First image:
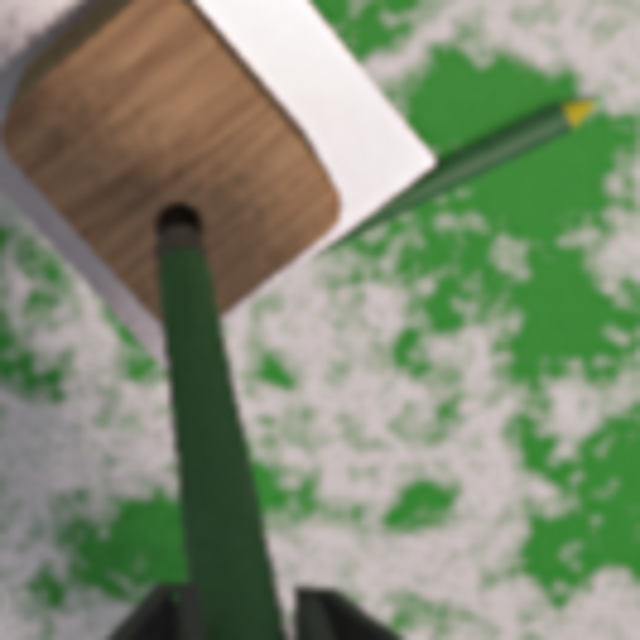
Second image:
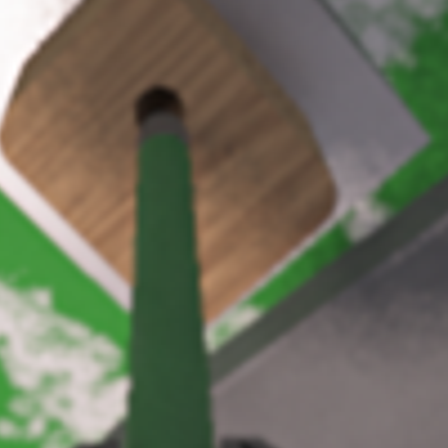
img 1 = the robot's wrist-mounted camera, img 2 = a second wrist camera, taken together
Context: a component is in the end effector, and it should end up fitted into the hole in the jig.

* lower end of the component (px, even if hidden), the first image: (179, 247)
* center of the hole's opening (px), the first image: (178, 226)
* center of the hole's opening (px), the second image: (159, 112)
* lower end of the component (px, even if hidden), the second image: (163, 138)
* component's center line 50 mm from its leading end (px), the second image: (165, 254)
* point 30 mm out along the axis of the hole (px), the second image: (162, 167)
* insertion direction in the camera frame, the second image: [0.00, -0.54, 0.84]
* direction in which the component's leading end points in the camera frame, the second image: [0.01, -0.54, 0.84]
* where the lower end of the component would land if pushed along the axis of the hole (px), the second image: (162, 115)
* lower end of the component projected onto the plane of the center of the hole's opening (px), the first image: (176, 222)

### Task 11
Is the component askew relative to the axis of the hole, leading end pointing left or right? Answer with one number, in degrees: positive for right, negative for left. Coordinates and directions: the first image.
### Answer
-1
